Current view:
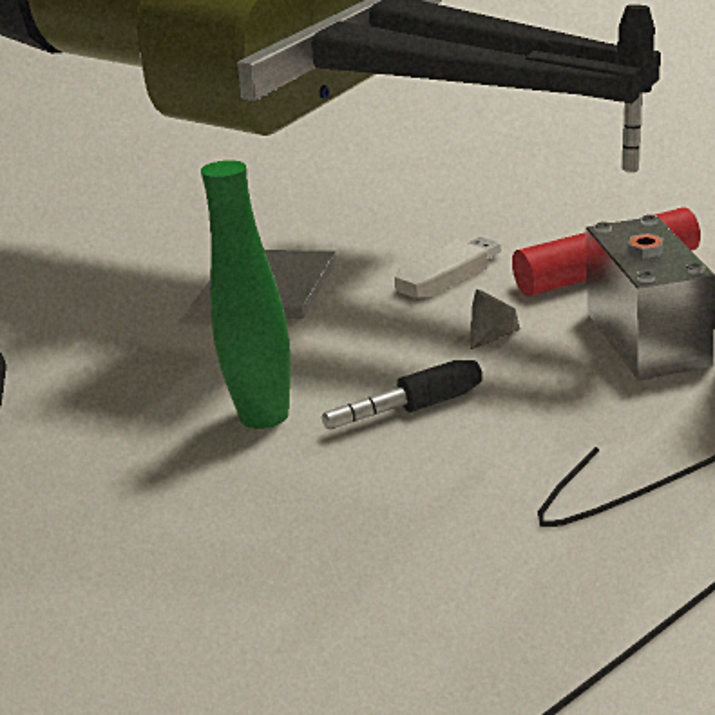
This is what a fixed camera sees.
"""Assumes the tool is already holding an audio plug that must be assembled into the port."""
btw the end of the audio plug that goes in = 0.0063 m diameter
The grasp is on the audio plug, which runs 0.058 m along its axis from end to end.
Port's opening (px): x=645, y=241
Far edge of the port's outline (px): x=645, y=237
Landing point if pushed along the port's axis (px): x=631, y=238
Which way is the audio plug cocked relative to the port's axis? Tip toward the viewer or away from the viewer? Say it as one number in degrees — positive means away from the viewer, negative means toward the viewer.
-4
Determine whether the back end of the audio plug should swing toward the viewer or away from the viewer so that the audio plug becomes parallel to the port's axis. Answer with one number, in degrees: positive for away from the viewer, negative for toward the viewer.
-4
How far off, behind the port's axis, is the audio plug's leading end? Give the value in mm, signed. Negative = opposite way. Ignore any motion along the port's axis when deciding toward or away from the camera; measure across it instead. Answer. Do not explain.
2.4
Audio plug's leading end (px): x=630, y=171
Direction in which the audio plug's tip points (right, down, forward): [-0.05, 0.91, 0.42]
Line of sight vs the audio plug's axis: 73 degrees
